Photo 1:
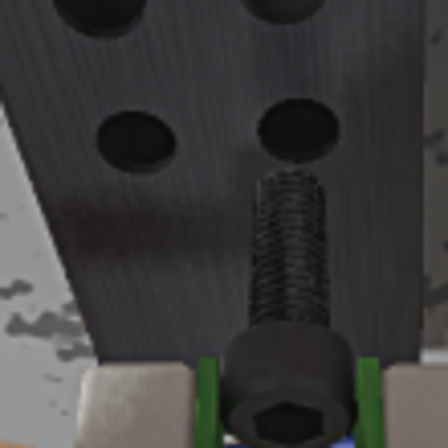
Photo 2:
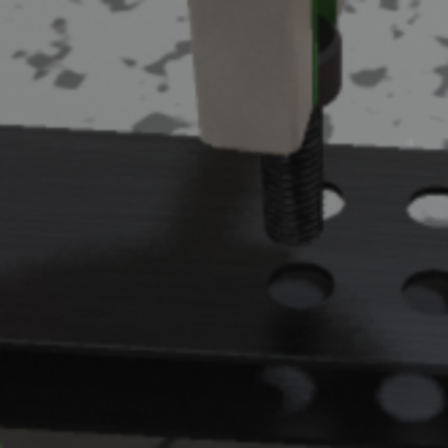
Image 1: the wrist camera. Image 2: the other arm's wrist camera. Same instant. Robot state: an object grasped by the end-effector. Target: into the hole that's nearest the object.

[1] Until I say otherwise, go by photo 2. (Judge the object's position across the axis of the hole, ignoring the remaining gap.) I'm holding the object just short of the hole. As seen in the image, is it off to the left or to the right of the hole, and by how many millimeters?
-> To the left, 0.9 mm

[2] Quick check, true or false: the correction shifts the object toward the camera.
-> True

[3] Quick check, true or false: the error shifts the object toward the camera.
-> False
